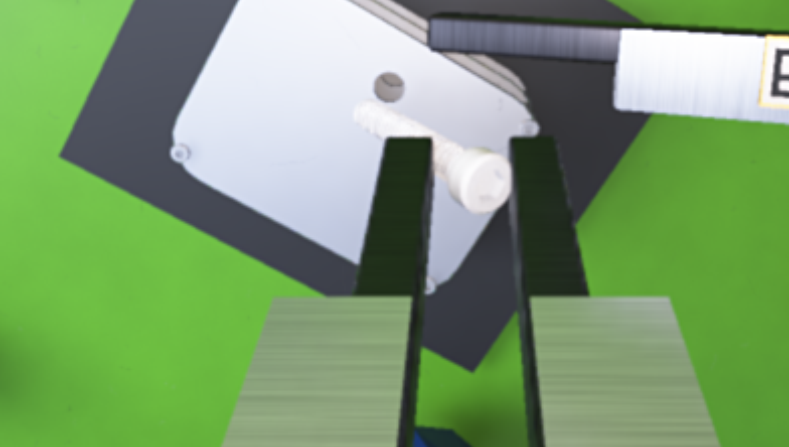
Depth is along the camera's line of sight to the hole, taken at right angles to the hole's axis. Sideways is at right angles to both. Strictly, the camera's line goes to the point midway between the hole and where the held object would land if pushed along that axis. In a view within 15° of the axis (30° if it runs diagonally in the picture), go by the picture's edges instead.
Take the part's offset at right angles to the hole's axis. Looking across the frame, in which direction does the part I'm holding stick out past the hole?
To the left.
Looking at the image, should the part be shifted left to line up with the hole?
No
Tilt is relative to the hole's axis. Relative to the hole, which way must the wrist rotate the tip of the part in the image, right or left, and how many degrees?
Right, 30 degrees
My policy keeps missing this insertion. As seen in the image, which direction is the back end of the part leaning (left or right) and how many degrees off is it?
Right, 30 degrees
